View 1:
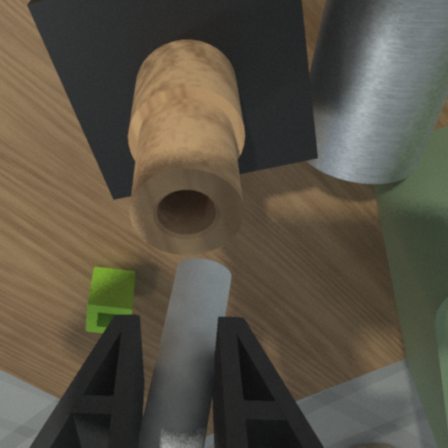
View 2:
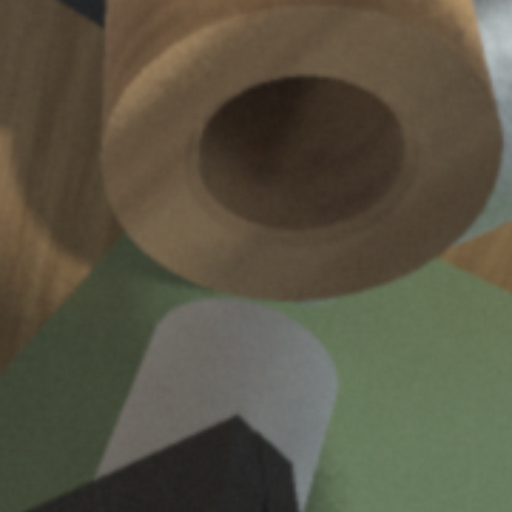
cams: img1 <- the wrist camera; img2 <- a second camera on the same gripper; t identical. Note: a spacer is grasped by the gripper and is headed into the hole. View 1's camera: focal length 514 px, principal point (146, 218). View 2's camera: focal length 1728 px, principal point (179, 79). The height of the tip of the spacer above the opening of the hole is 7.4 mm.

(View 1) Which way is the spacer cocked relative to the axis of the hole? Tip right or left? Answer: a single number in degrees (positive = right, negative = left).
11

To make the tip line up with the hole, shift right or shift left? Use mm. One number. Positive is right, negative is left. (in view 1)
-2.6

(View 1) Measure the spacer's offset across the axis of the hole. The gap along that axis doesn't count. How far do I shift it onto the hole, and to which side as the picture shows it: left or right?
2.6 mm to the left

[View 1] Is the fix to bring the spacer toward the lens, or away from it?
Toward the lens, 5.6 mm.

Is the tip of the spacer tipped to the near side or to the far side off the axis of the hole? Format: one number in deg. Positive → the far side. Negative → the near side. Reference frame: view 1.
-13

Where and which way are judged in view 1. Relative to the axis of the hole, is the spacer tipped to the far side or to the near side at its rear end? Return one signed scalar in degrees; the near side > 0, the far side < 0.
-13
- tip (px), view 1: (204, 272)
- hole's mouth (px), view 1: (186, 215)
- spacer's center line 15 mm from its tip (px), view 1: (186, 364)
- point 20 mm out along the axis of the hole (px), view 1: (186, 315)
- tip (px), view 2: (243, 368)
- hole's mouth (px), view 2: (301, 164)
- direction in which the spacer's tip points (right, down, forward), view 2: [0.28, -0.60, 0.75]
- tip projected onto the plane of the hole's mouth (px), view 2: (236, 249)
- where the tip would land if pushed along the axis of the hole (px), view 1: (202, 240)
